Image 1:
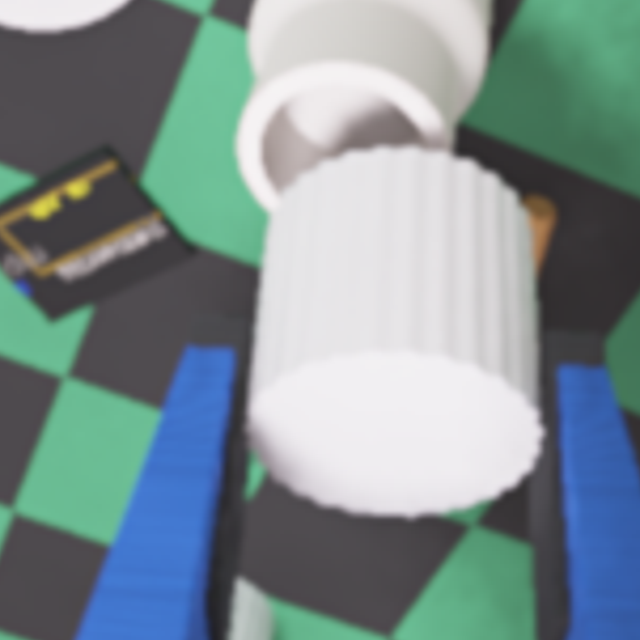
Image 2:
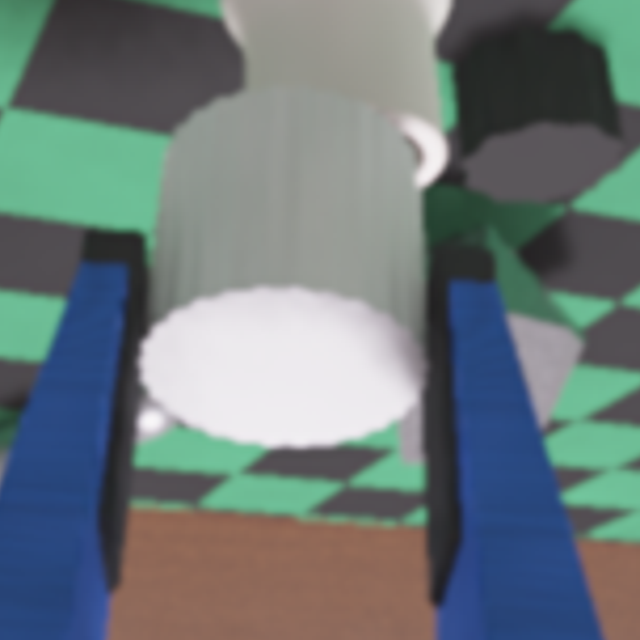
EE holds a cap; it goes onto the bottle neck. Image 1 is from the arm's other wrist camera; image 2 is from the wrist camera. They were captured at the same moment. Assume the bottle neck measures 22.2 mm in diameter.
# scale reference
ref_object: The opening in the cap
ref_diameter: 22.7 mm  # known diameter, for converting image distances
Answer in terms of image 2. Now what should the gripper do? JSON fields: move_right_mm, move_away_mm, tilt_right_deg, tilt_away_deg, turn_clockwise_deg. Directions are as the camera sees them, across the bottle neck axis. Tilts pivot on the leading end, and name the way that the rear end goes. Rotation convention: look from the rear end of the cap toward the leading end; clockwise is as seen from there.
{"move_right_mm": 6.1, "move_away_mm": 6.8, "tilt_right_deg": 3, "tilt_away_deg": 12, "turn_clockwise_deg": 0}
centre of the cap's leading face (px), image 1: x=400, y=240
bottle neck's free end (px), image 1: x=343, y=158
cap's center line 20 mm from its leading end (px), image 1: x=394, y=400
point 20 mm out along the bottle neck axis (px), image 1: x=317, y=279
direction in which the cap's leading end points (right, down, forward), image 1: [0.03, -0.74, 0.67]
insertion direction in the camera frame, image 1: [0.09, -0.59, 0.80]
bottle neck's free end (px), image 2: x=346, y=163
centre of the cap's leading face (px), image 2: x=290, y=175
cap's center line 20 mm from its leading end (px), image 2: x=284, y=335
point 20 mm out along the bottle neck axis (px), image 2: x=356, y=331
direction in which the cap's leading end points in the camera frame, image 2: [0.03, -0.74, 0.67]
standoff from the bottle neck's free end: 4.8 mm
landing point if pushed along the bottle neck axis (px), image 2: x=289, y=135
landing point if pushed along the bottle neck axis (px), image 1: x=404, y=212
